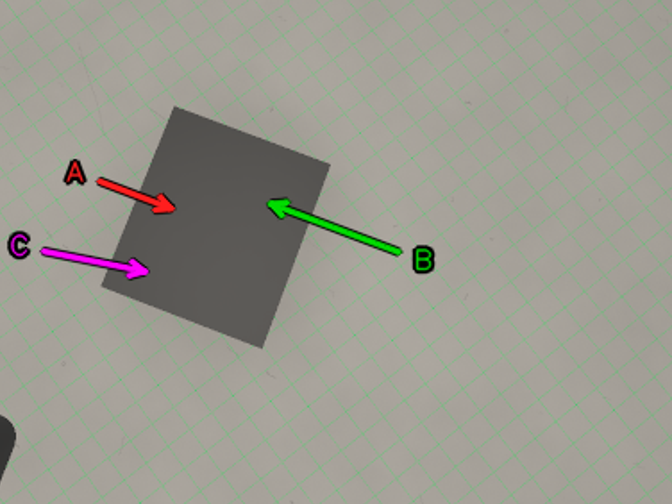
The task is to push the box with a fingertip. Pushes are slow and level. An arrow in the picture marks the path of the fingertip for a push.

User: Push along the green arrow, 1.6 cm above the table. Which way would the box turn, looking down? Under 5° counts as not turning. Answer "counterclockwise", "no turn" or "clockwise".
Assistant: counterclockwise
